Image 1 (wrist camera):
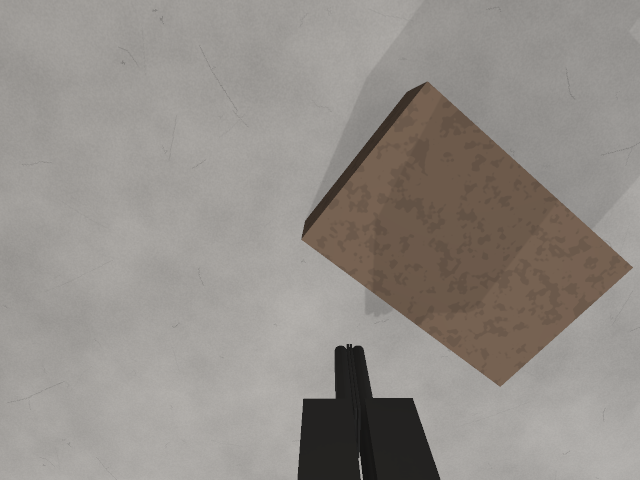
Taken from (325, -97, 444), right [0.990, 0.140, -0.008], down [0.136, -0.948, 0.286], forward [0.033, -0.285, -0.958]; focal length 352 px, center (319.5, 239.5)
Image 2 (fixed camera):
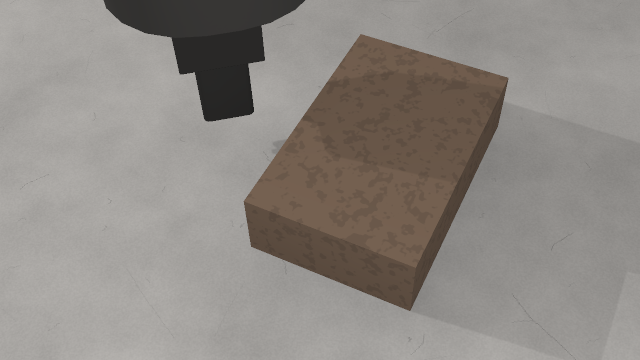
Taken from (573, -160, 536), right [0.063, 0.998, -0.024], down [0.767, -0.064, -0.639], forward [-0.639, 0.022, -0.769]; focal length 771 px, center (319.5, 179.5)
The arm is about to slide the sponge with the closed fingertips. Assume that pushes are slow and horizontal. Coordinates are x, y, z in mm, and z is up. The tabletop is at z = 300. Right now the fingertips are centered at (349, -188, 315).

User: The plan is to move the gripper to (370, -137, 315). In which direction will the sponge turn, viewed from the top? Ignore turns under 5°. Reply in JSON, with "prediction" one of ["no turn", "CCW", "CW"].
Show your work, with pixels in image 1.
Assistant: The push goes from (348, 364) to (423, 258).
In image 1, it goes mostly up.
The center of mass is at (454, 242).
The push's line passes left of the center of mass.
Pushing up, left of the center of mass, turns it clockwise.
Answer: {"prediction": "CW"}

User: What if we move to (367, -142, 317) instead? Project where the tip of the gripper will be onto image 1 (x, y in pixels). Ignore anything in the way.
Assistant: (414, 272)

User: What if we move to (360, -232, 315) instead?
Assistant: (357, 446)
